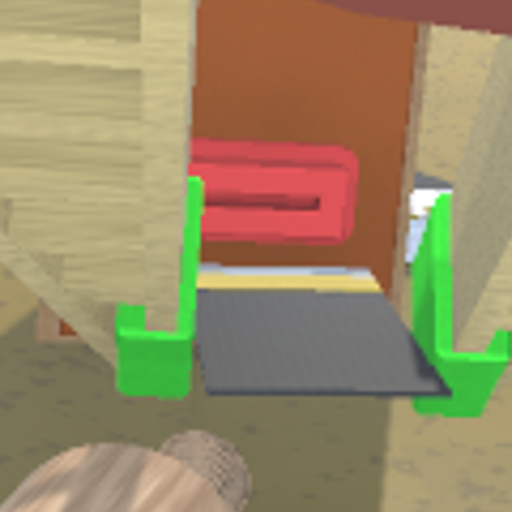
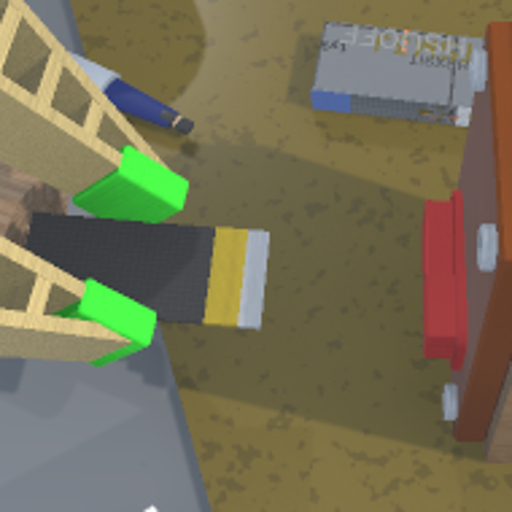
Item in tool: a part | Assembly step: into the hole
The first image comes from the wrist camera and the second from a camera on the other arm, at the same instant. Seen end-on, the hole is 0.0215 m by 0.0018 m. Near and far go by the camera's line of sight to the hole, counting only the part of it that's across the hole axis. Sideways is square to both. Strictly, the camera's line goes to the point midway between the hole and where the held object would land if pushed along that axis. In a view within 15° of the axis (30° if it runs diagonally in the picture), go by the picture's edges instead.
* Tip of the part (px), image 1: [274, 270]
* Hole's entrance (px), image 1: [236, 201]
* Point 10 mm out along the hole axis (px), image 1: [245, 222]
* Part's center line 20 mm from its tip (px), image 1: [296, 318]
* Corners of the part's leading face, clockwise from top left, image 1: [181, 264], [367, 268], [366, 276], [180, 273]
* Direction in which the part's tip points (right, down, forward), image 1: [-0.08, -0.22, 0.97]
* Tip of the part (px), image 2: [265, 279]
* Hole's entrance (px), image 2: [424, 277]
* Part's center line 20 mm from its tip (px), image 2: [154, 270]
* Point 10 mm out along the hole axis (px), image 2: [369, 276]
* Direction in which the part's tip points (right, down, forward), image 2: [1.00, 0.08, 0.05]
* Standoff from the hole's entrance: 29 mm
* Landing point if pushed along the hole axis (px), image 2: [424, 283]
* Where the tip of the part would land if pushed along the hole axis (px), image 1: [245, 203]

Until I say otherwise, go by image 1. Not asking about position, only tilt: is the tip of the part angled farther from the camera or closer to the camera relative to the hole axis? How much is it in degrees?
3.8 deg farther

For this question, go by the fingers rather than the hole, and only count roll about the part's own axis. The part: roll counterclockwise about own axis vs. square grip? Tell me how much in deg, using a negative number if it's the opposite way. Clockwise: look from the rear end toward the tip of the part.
2.1

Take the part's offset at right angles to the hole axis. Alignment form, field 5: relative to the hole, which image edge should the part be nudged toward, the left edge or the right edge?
Left edge

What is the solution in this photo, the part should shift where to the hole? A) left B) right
A

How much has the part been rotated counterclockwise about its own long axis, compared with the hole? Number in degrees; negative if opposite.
1.7

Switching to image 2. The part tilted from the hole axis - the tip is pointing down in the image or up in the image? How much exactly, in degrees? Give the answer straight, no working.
3.1 deg down

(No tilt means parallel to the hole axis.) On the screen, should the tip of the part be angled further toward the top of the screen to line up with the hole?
Yes
